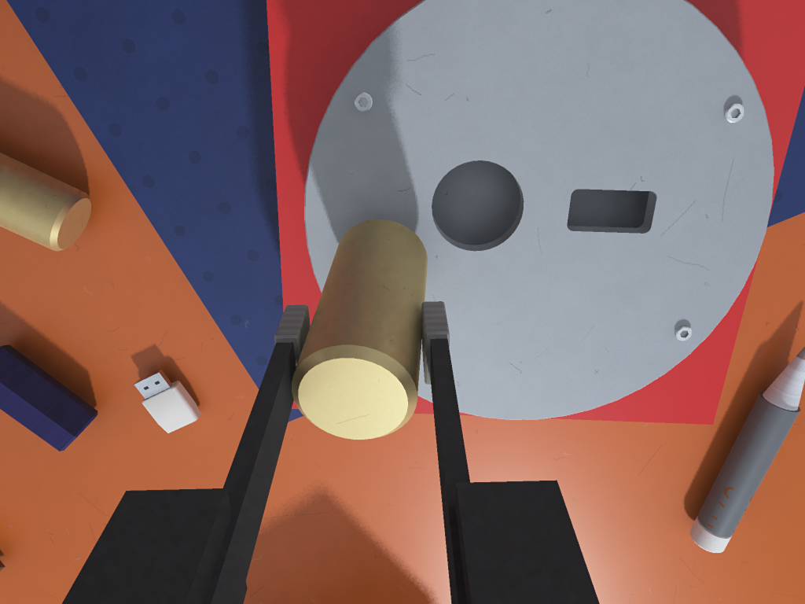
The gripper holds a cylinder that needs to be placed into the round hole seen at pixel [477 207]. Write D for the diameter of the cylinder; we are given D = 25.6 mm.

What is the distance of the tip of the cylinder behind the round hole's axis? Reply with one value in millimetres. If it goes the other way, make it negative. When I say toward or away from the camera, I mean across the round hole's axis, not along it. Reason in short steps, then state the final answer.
Tip at [382, 257], round hole at [477, 207]
Gap along the axis ≈ 5.9 mm
Pushed straight in, it lands at [383, 251]
Its miss has a component of 37.8 px away from the viewer
Scale that way ≈ 3.39 px/mm
Offset = 37.8 / 3.39 = 11.2 mm
=> 11.2
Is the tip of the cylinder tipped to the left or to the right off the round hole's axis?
right
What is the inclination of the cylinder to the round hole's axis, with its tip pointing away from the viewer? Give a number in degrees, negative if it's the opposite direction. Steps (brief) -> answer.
If it were straight, the cylinder would be seen about 18° from end-on
It's seen about 30° from end-on
Its rear end leans 30 - 18 = 12° away from the viewer, so its tip points toward the viewer
=> -12
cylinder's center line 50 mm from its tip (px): [358, 374]
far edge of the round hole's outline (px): [478, 250]
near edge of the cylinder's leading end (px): [377, 222]
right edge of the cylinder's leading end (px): [421, 256]
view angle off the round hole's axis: 14 degrees
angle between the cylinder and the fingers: 9 degrees
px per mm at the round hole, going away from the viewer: 3.5
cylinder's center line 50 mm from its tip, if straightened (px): [368, 333]
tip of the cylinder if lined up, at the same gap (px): [479, 212]
